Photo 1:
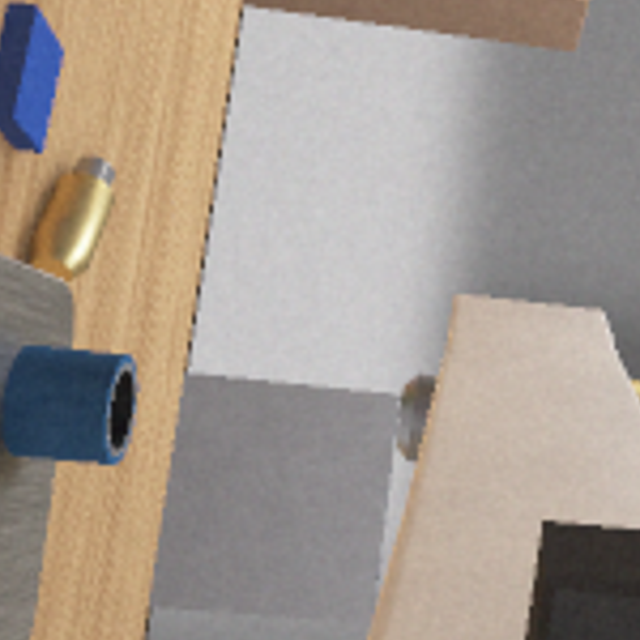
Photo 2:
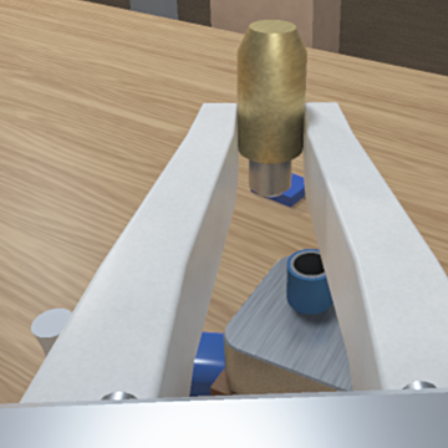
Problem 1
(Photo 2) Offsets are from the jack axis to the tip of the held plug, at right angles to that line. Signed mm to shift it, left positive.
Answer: -13.8 mm

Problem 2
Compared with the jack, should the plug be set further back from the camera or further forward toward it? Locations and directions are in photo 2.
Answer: Further back
